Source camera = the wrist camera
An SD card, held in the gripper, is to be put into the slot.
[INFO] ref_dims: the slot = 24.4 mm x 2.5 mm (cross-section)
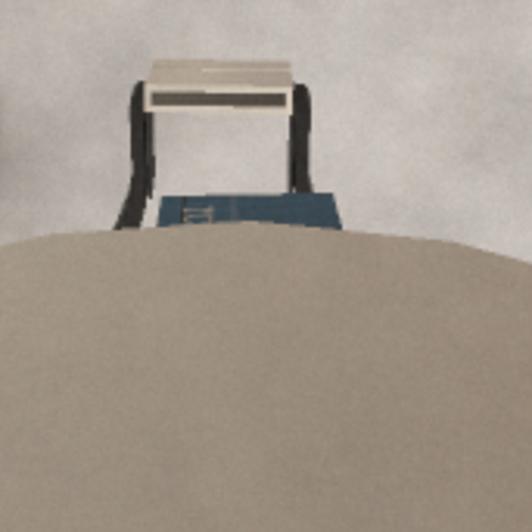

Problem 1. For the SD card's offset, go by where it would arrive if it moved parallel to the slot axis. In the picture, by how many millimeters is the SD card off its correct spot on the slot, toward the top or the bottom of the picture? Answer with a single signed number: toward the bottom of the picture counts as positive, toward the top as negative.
+1.9 mm
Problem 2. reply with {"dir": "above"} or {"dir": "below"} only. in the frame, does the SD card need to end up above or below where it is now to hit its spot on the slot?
{"dir": "above"}
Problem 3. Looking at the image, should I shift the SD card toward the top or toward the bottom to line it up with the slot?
Shift it toward the top of the image.
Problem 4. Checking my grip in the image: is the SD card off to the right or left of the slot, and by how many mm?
Right, 5.7 mm
